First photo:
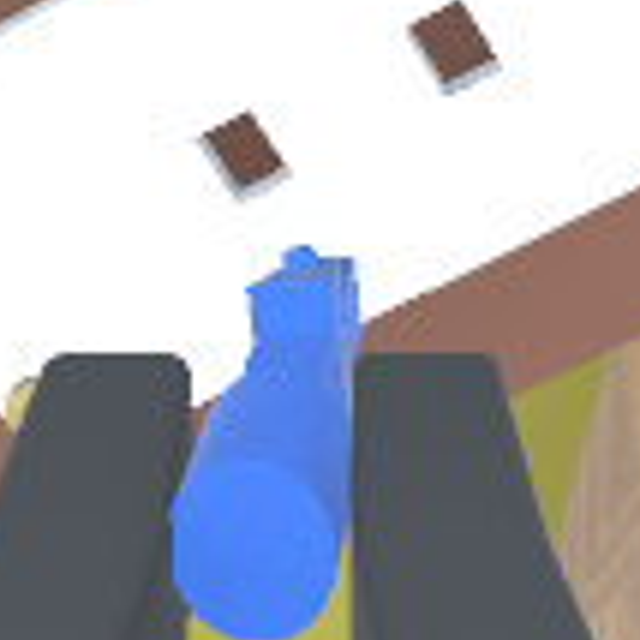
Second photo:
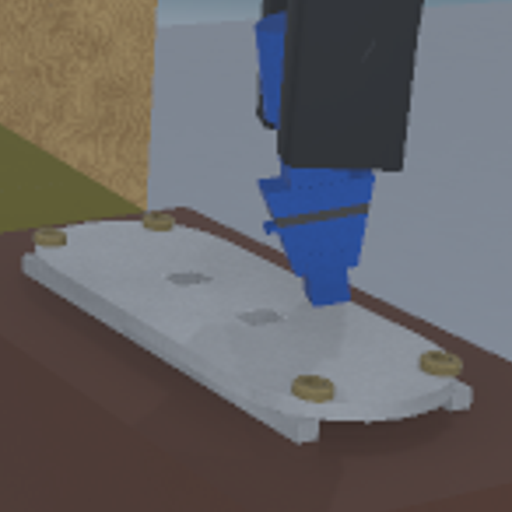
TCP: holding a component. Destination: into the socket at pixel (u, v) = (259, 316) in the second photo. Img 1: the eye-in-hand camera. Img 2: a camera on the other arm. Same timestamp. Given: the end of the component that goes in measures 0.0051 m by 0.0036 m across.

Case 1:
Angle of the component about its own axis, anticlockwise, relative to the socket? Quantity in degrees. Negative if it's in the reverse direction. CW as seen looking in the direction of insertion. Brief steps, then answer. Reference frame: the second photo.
Across its tip, its midline runs from [310, 302] to [344, 296]
Matched to the socket, that would run from [314, 305] to [341, 294]
So it's rolled about 23° clockwise
Final answer: -23

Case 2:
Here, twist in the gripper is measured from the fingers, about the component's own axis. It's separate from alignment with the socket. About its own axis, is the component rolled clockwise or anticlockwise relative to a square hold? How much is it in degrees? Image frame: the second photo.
6° anticlockwise

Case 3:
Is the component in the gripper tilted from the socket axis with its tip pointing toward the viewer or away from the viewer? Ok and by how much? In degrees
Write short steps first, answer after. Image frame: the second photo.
If it were straight, the component would be seen about 70° from end-on
It's seen about 63° from end-on
Its back end leans 70 - 63 = 7° toward the viewer, so its tip points away from the viewer
Final answer: 7° away

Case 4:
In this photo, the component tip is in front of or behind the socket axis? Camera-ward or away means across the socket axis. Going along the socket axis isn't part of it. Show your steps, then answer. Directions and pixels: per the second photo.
The second photo: tip at [327, 299], socket at [259, 316]
The first photo: tip at [333, 289], socket at [244, 158]
Let g be the gap along the axis, d the offset away from the second photo's camera, and s the offset to the right in the second photo
s ≈ 8.5 mm
In the second photo it looks 3.2 mm out along the axis: 0.93 g + 0.36 d - 0.01 s = 3.2
In the first photo it looks 6.8 mm across the axis (right is positive): 1.0 d - 0.07 s = 6.8
Solving: g = 0.7 mm, d = 7.4 mm
Final answer: Behind

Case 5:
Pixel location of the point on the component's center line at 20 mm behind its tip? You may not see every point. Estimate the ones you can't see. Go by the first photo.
[297, 405]

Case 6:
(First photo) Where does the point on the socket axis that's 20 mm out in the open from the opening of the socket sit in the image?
[229, 316]

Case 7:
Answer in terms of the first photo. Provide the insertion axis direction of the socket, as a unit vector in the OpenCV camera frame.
[0.00, -0.54, 0.84]

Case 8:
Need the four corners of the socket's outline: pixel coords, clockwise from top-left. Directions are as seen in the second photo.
[231, 314], [267, 308], [288, 319], [252, 325]

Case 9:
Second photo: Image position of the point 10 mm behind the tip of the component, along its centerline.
[320, 232]

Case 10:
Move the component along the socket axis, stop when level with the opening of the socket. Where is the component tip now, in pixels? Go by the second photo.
[327, 304]

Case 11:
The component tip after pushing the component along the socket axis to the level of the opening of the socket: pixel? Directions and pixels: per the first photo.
[333, 284]

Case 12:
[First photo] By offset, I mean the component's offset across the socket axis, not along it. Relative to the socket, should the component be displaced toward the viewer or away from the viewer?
Toward the viewer

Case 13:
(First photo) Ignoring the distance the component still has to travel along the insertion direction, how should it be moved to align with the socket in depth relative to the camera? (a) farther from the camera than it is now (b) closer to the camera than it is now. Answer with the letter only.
b
